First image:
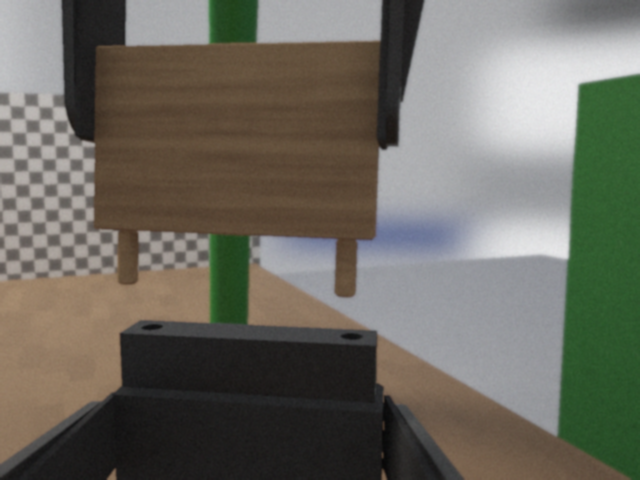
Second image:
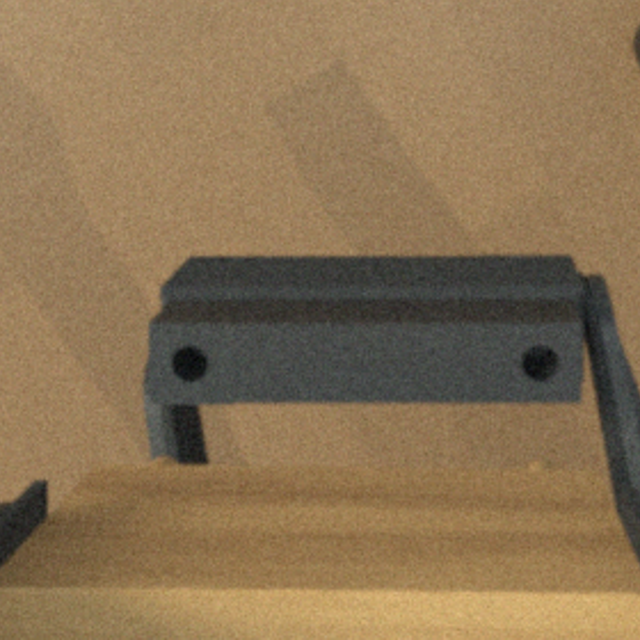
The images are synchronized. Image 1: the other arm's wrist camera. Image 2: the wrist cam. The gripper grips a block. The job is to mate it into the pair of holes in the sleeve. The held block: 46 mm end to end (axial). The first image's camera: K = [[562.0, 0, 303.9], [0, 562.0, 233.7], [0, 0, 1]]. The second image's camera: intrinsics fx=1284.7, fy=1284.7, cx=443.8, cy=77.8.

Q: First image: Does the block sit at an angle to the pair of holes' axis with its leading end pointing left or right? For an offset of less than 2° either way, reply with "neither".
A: Left
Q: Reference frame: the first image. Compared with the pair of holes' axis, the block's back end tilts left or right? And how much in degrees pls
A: 2° right
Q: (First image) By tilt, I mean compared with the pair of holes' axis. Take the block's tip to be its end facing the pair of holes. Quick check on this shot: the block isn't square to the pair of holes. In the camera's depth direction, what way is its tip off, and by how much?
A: Toward the camera, 5°
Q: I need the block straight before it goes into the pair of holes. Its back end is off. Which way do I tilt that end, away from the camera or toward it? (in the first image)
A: Toward the camera.
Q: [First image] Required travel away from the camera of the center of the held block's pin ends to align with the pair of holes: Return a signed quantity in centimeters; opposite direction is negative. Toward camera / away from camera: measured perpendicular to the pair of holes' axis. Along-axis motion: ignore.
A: 0.92
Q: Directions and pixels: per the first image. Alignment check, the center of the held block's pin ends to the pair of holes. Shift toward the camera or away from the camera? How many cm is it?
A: 0.92 cm away
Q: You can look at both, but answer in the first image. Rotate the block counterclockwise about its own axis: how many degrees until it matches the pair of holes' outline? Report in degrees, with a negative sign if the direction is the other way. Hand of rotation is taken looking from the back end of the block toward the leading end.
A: 1
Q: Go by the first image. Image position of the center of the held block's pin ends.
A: (232, 290)
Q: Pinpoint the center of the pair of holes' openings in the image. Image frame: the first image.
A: (249, 331)
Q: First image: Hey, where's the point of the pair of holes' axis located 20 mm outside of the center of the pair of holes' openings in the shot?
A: (247, 237)
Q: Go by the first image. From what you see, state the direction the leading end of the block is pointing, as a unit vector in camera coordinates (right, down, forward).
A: [-0.03, 1.00, 0.04]
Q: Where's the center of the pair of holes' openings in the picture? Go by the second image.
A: (364, 363)
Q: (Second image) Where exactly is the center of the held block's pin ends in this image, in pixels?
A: (353, 474)
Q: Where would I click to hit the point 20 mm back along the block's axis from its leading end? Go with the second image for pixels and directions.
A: (340, 534)
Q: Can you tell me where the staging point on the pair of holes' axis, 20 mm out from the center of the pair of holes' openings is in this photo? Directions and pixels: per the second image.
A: (351, 418)
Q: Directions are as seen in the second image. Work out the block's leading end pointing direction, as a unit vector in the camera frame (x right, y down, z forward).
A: [-0.01, 0.01, 1.00]
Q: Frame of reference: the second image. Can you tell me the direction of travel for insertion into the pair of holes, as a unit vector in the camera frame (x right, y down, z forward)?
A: [0.01, -0.08, 1.00]
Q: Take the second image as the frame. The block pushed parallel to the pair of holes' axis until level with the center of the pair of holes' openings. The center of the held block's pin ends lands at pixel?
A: (360, 440)
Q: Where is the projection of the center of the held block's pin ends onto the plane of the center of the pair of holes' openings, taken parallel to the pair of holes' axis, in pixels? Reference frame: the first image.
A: (233, 346)
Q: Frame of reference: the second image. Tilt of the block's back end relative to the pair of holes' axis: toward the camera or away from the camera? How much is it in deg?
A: 5° toward
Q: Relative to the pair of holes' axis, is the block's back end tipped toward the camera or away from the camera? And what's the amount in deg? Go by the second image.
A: 5° toward
